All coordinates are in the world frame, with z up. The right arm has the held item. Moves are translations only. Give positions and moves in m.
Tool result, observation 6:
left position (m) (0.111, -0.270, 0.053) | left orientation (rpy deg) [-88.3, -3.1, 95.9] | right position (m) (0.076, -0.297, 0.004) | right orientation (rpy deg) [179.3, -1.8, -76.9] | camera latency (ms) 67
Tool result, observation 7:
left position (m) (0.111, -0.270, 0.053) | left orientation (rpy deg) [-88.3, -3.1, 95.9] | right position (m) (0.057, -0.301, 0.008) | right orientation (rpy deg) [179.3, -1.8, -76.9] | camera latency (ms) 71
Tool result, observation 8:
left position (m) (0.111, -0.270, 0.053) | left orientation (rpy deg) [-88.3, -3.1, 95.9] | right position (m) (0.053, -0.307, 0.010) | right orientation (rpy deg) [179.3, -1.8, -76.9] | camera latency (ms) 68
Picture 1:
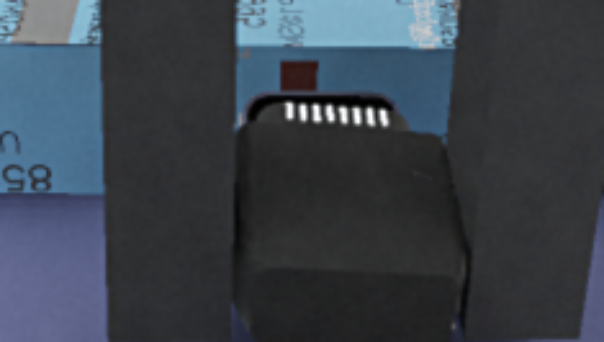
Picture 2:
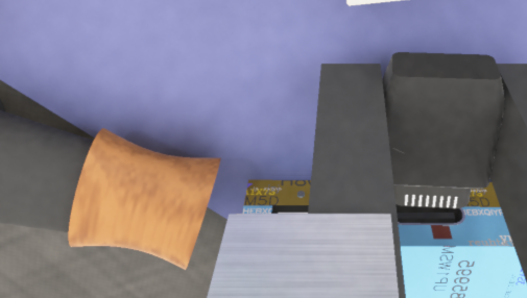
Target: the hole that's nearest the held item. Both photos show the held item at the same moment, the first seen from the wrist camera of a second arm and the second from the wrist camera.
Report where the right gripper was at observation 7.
(0.057, -0.301, 0.008)

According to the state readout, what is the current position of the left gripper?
(0.111, -0.270, 0.053)
